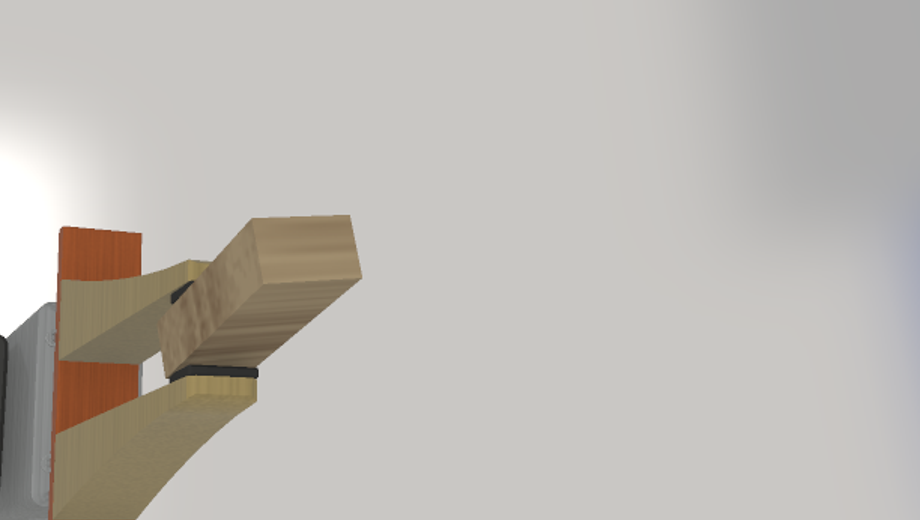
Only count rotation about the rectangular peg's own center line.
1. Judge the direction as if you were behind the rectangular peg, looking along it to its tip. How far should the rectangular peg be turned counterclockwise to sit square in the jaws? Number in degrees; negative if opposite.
8

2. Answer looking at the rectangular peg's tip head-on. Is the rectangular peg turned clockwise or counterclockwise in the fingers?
counterclockwise

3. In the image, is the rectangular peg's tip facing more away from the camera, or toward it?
toward
